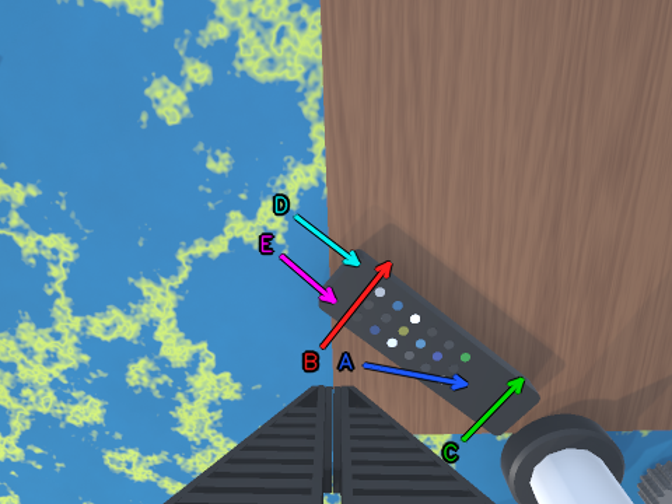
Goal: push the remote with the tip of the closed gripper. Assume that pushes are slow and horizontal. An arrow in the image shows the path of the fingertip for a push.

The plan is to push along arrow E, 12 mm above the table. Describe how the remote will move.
It slides along with almost no turn.
